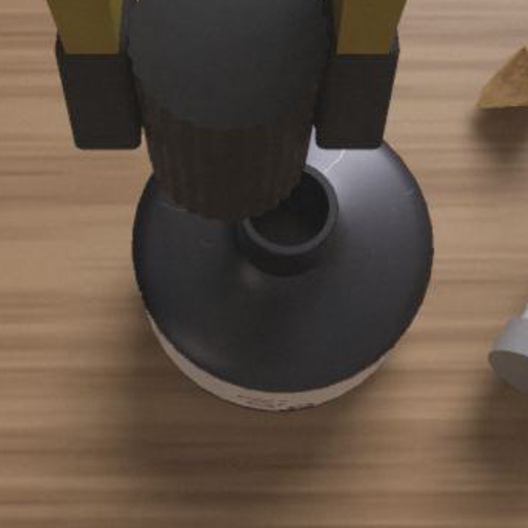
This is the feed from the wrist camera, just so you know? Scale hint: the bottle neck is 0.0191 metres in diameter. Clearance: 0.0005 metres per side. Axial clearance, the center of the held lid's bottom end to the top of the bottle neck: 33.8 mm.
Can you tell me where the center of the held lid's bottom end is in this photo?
[228, 146]

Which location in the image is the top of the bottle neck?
[288, 206]

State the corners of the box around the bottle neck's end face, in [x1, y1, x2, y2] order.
[237, 159, 338, 254]

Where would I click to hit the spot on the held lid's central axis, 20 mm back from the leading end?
[228, 82]

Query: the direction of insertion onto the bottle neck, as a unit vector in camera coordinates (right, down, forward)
[0.00, 0.20, 0.98]

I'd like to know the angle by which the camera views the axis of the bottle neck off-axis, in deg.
21

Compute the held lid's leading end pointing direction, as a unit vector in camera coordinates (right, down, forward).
[-0.01, 0.20, 0.98]

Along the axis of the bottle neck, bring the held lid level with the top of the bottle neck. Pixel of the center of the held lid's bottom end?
[229, 222]

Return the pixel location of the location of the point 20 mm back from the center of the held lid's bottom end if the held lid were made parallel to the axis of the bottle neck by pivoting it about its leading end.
[227, 82]

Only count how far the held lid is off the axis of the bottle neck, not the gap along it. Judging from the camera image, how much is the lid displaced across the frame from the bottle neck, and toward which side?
10.7 mm toward the left

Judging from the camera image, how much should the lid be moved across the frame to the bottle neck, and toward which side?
10.7 mm toward the right

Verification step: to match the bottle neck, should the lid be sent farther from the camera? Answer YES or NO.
YES

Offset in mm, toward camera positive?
3.8 mm

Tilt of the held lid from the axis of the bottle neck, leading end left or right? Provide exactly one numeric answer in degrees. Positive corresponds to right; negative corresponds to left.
0
